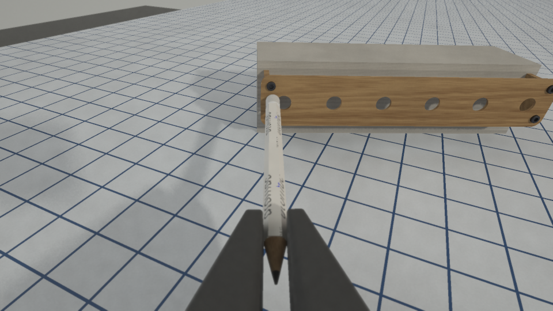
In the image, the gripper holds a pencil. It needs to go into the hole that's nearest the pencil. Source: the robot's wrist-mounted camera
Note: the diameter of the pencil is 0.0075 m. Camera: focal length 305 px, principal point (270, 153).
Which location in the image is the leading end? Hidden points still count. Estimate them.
(272, 100)
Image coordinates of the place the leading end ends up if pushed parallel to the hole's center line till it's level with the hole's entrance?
(272, 99)
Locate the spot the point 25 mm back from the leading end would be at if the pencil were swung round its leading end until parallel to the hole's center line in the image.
(275, 121)
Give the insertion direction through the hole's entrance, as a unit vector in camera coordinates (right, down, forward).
[-0.04, -0.55, 0.83]
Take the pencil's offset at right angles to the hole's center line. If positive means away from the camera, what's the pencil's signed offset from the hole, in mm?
-3.0 mm
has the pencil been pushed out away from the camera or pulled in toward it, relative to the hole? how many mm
pulled in toward the camera, 3.0 mm
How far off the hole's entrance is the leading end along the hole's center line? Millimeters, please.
0.3 mm
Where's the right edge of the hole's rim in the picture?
(291, 101)
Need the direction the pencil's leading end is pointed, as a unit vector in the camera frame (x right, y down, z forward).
[0.00, -0.55, 0.84]
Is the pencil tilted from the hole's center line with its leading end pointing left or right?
Right
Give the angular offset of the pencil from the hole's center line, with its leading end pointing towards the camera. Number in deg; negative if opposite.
-1
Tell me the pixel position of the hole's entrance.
(283, 103)
